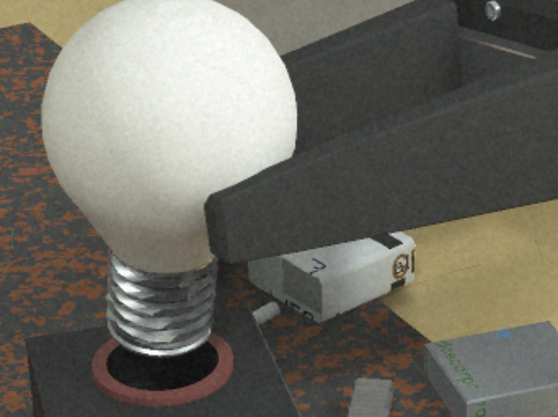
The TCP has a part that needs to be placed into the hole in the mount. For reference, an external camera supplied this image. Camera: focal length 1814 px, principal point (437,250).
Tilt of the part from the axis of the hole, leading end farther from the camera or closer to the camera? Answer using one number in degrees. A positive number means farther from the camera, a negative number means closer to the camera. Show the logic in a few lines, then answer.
Leading end at (159,326)
50 mm back along its center line: (168,153)
If it were straight, that would be at (147,138)
The difference has a component of 13.1 px closer to the camera
At about 1.88 px/mm, that's 13.1 / 1.88 = 7.0 mm
Its top leans asin(7.0 / 50) = 8° that way, so its leading end points farther from the camera
Final answer: +8
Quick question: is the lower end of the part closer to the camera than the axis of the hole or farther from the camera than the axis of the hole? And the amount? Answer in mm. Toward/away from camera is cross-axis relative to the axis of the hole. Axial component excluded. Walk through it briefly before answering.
Leading end at (159,326), hole at (162,360)
Gap along the axis ≈ 9.4 mm
Pushed straight in, it lands at (161,359)
Its miss has a component of 1.0 px farther from the camera
Scale that way ≈ 2.17 px/mm
Offset = 1.0 / 2.17 = 0.5 mm
Final answer: 0.5 mm farther
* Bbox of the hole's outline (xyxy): [106, 331, 218, 390]
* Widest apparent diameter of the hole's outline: 113 px
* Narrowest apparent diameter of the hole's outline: 59 px
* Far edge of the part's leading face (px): (158,296)
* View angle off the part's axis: 51°
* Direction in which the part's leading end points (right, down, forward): [-0.13, 0.80, 0.58]
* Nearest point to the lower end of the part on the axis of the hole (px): (160,327)
